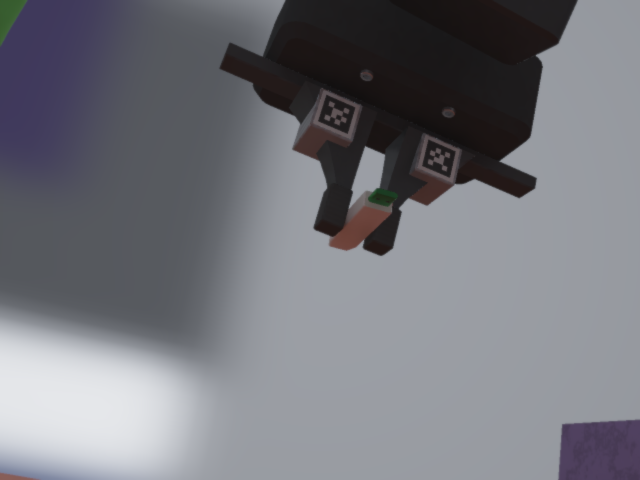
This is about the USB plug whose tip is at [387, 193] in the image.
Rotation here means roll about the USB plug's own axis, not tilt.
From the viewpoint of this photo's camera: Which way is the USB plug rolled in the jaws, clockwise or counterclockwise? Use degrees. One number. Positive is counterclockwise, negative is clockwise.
7
